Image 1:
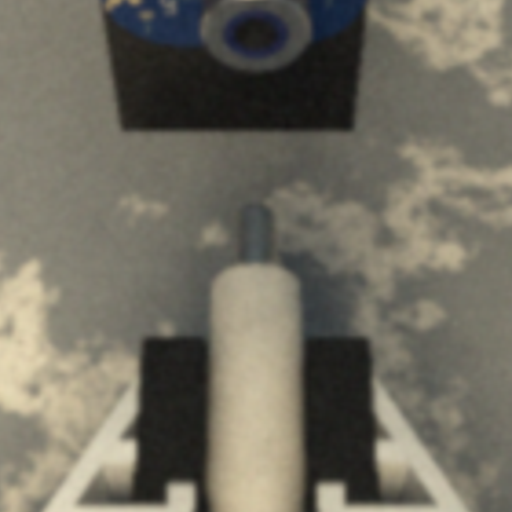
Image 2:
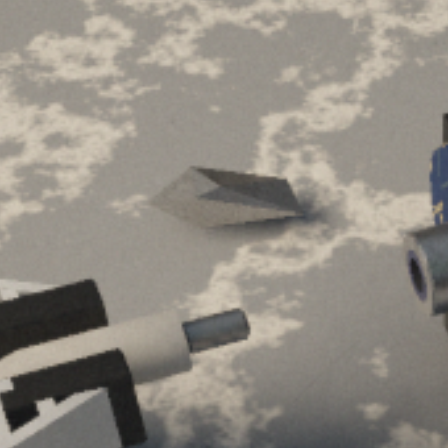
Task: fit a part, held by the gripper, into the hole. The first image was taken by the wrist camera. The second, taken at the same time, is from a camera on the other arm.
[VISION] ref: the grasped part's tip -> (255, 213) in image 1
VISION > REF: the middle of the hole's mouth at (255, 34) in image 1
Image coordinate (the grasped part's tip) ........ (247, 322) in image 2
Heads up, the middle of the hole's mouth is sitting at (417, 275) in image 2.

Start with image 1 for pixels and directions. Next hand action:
It's lined up and straight, so push it straight in.
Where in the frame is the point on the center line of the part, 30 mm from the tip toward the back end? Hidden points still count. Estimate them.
(255, 435)
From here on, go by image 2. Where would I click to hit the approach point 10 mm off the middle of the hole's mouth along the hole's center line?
(362, 290)
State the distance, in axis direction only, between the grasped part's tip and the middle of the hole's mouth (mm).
31 mm
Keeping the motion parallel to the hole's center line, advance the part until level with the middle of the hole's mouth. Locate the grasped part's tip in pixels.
(417, 275)
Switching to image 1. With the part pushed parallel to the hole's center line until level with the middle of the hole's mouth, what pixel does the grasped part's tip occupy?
(256, 34)
